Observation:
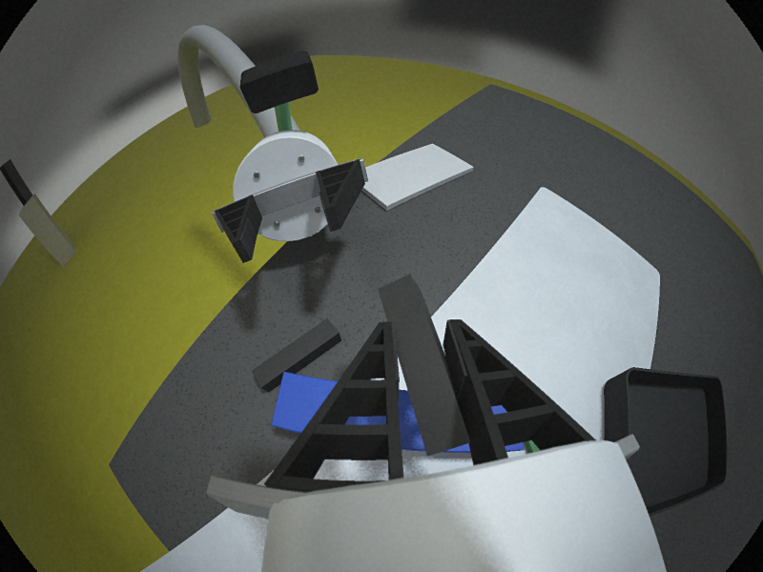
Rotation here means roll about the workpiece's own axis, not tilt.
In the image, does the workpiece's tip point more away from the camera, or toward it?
Away

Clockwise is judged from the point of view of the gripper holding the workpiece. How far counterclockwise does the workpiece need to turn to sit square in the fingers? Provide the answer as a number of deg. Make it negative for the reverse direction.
-23.9

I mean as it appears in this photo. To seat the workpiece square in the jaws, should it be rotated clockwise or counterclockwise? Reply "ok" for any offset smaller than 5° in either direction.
Clockwise

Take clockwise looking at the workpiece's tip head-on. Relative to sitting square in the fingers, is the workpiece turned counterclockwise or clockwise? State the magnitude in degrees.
23.9° clockwise

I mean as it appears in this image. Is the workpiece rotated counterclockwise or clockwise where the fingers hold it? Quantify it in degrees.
23.9° counterclockwise
